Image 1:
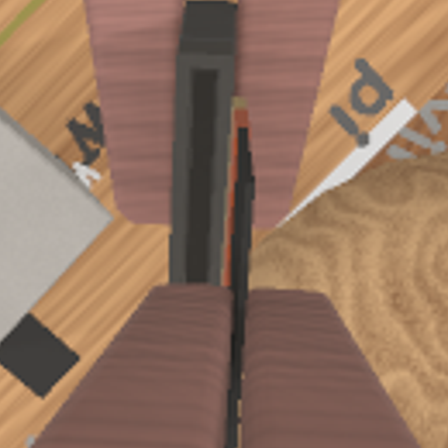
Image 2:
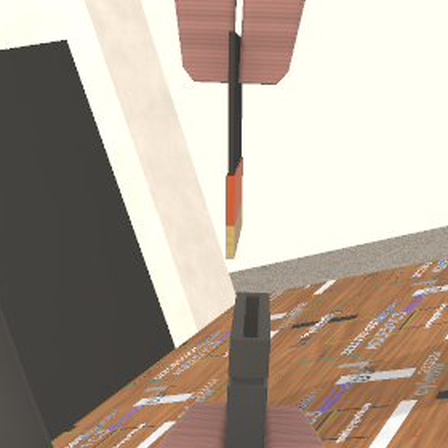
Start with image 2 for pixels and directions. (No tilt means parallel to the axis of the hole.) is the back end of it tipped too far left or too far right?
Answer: left
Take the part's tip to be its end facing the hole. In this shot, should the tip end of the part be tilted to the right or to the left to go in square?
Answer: It should be tilted to the left.
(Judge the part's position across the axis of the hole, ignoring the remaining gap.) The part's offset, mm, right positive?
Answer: -2.9 mm
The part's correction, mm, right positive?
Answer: 2.9 mm
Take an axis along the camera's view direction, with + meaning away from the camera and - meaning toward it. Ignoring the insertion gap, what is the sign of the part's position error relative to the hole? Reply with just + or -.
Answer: -
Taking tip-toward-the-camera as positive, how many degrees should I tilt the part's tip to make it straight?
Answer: 2 degrees
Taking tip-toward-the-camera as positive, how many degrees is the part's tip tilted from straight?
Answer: -2 degrees
